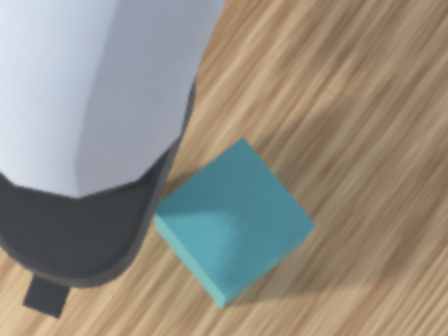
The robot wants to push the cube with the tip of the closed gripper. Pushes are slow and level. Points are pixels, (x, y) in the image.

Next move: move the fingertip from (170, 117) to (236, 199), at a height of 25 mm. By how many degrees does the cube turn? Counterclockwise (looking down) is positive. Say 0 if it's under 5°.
-10

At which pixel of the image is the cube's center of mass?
(231, 227)

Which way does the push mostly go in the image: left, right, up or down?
down
